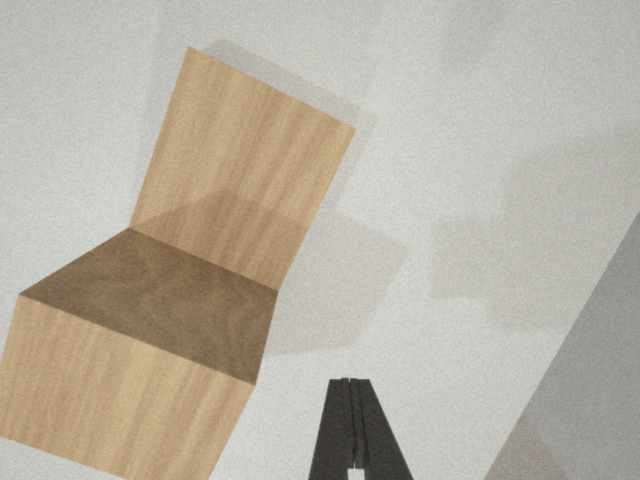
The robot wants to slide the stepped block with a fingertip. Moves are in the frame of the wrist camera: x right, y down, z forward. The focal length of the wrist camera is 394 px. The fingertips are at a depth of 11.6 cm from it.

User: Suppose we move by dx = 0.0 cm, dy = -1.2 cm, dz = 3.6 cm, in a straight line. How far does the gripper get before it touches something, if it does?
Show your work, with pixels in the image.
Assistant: Path of the gripper's tip: [348, 390] to [342, 323]
Height above the table: 5.2 cm to 1.4 cm
Nothing is in the way.
Answer: All the way
